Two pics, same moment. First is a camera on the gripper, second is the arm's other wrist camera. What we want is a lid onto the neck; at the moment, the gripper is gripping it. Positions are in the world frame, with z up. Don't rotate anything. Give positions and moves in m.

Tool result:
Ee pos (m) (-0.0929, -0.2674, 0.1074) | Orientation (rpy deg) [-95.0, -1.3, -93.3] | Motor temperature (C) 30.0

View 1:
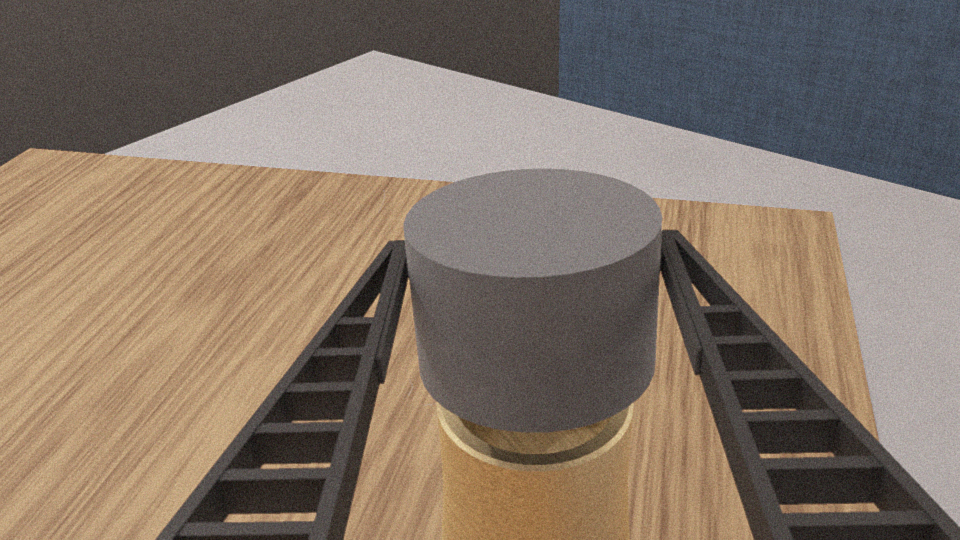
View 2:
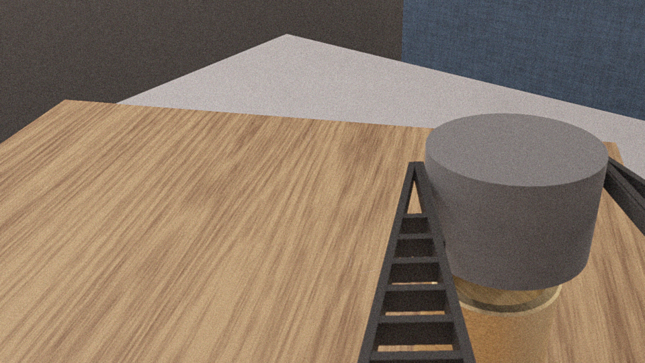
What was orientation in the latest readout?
[-95.0, -1.3, -93.3]
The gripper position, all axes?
(-0.0929, -0.2674, 0.1074)
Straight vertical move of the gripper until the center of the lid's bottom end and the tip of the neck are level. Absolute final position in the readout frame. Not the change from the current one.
(-0.0929, -0.2674, 0.0958)
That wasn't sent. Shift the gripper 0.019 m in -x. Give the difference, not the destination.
(-0.0190, 0.0000, 0.0000)
